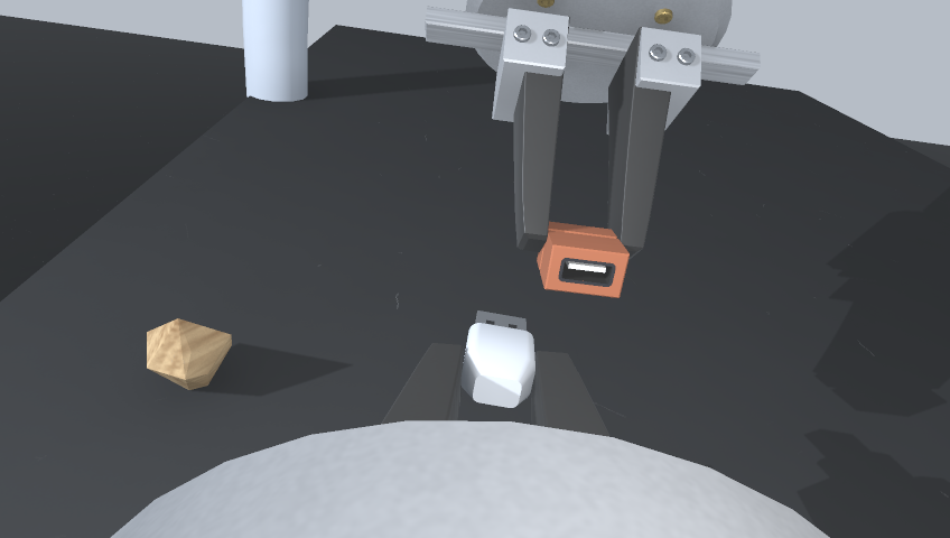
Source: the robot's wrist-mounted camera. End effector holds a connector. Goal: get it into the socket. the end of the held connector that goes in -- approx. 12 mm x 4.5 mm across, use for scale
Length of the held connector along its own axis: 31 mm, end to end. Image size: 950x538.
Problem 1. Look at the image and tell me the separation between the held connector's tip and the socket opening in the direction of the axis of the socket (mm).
10.4 mm
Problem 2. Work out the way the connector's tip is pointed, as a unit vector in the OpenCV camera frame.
[0.06, -0.36, 0.93]
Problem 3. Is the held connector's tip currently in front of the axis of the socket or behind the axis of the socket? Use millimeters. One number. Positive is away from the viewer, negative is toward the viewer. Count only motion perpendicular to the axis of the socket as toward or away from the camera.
+2.7
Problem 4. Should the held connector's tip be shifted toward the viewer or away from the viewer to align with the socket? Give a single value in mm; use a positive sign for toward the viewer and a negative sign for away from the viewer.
+2.7
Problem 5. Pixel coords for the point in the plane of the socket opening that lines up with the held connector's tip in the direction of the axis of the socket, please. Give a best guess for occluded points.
(499, 304)
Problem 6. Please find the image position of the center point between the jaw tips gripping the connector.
(497, 375)
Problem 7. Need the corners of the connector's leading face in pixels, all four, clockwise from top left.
(477, 309), (526, 318), (522, 334), (474, 326)
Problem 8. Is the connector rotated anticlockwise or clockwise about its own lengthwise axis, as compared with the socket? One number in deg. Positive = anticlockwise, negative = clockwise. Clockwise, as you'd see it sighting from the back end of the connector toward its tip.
-2
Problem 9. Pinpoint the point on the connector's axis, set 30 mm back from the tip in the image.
(497, 389)
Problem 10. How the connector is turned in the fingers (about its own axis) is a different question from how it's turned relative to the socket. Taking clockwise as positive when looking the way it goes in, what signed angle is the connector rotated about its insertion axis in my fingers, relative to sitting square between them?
6°
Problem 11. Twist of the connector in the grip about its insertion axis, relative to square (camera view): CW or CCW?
CW
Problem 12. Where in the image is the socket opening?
(586, 272)
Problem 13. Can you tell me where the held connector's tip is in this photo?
(500, 322)
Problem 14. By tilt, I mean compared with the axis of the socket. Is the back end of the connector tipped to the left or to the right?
left
